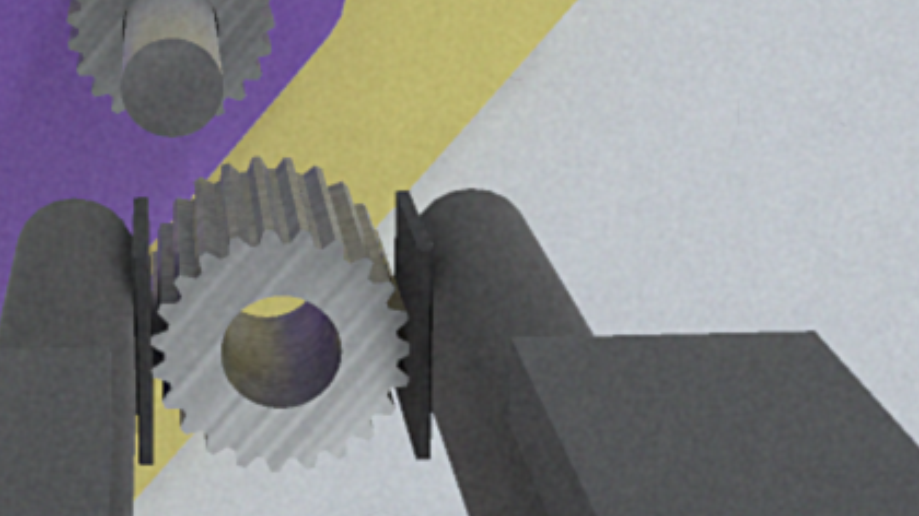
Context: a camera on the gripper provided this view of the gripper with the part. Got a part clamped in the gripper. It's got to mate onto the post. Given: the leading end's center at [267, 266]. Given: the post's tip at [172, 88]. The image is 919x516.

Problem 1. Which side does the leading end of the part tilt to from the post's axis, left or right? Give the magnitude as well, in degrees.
0 degrees

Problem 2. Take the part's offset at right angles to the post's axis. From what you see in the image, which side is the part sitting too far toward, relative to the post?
The right

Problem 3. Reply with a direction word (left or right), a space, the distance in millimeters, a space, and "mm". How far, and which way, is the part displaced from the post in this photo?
right 8.0 mm

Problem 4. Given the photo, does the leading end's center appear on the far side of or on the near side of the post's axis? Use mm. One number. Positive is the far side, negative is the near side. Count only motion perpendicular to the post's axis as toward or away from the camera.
+20.9

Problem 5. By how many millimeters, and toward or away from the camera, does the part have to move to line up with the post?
20.9 mm toward the camera.
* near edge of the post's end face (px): [166, 38]
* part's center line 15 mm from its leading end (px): [275, 318]
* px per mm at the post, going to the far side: 9.2
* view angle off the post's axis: 15 degrees
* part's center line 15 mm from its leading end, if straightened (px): [275, 318]
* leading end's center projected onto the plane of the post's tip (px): [266, 266]
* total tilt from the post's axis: 0 degrees
